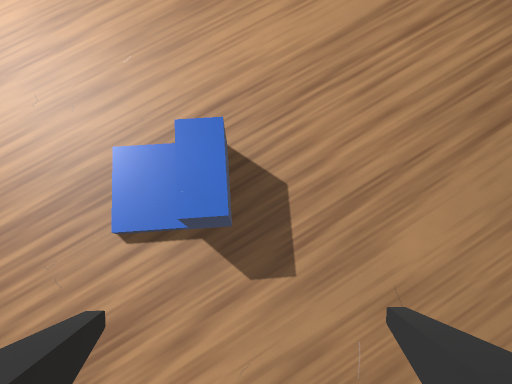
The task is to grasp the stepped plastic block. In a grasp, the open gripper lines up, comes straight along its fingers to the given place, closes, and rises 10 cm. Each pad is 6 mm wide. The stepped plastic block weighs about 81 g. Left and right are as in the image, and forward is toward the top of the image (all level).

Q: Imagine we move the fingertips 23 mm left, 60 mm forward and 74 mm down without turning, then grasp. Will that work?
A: Yes

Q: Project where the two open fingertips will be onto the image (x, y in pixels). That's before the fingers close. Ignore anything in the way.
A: [126, 182] and [284, 181]
